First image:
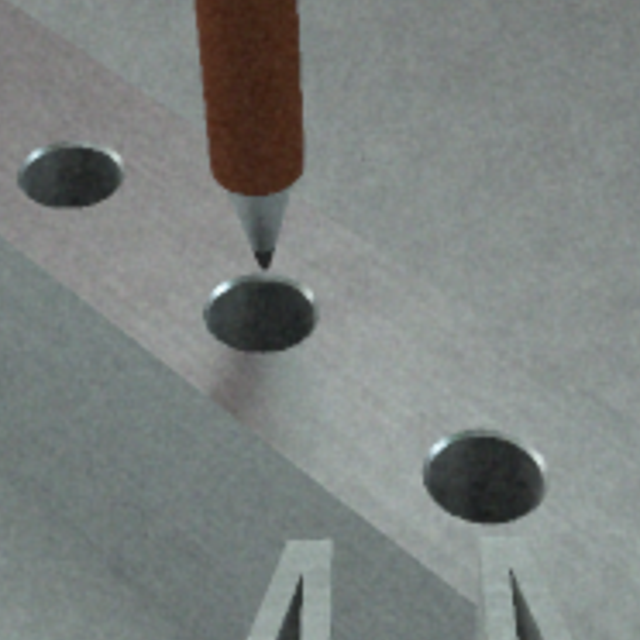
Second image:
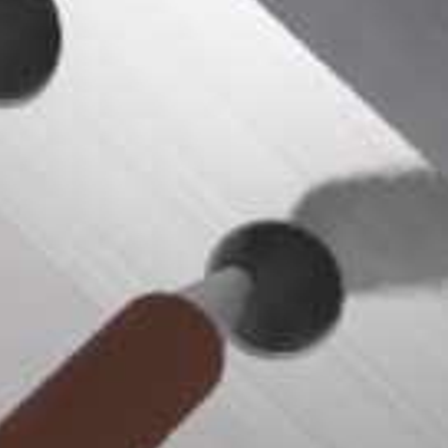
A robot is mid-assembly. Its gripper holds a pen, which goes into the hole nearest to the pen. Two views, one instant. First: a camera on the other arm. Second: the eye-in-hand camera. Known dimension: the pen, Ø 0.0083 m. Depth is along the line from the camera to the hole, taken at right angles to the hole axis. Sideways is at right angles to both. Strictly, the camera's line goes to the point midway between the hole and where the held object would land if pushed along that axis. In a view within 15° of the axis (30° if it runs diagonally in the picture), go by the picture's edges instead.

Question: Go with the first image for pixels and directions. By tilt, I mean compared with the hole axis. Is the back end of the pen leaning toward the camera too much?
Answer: Yes
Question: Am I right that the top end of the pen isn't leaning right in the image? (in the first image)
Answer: Yes
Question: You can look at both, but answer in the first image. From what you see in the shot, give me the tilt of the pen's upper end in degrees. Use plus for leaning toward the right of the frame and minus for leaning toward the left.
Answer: -2°
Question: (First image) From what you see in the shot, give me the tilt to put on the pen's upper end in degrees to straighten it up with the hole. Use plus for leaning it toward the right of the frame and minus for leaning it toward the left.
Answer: 2°
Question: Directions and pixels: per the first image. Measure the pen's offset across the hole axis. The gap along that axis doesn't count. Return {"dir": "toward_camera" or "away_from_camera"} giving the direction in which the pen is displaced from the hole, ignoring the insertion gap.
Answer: {"dir": "away_from_camera"}
